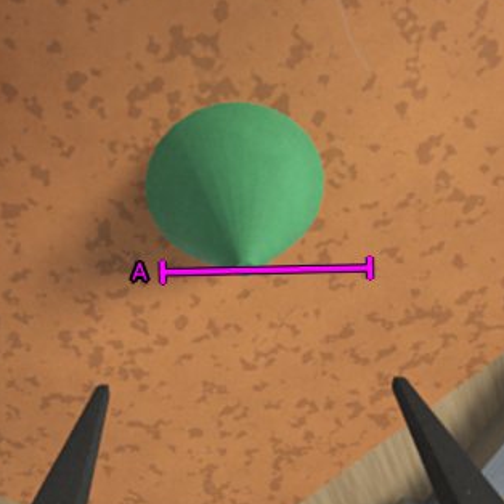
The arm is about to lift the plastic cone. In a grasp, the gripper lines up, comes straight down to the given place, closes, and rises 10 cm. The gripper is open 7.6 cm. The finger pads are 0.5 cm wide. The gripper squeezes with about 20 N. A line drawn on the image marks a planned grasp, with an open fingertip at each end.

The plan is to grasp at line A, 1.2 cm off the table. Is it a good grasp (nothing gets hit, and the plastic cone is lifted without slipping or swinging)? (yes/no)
no
